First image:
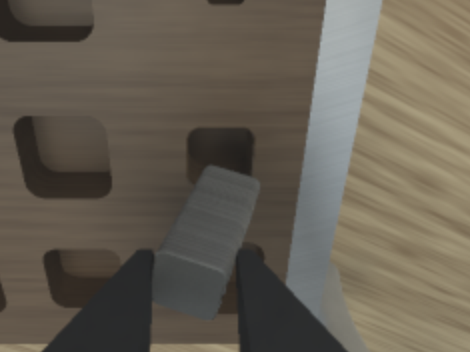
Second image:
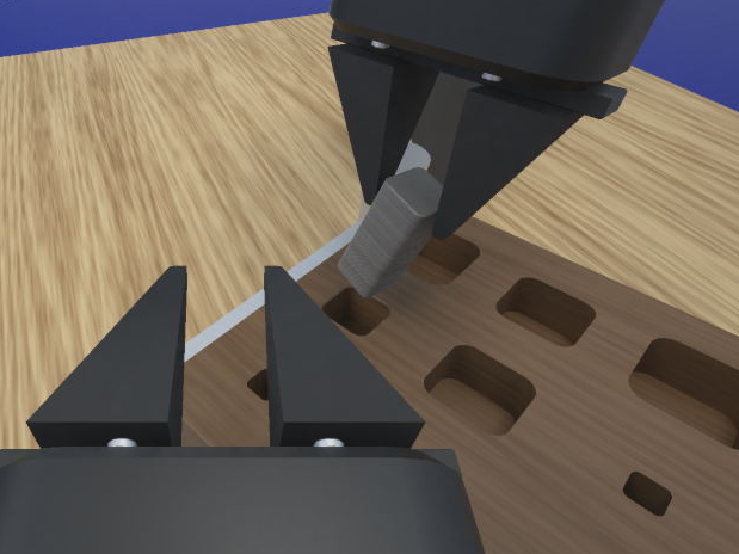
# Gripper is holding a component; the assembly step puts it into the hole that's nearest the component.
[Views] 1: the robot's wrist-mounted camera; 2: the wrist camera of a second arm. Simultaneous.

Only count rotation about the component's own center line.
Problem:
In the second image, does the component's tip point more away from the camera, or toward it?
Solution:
away
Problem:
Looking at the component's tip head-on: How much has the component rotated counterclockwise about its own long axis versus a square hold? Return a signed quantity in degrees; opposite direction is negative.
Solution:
10
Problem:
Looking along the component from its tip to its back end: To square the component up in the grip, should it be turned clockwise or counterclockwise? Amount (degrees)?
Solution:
10 degrees clockwise
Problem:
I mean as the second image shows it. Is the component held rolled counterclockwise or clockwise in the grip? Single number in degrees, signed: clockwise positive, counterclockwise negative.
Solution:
10
